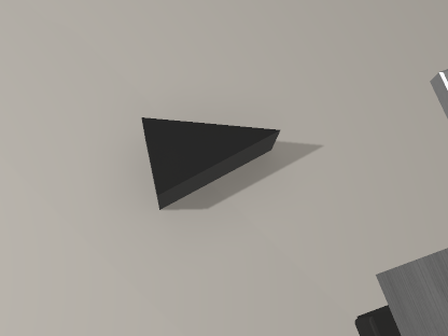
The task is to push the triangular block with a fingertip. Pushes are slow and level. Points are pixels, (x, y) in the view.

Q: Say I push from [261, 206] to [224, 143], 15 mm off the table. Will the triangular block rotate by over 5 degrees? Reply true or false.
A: true
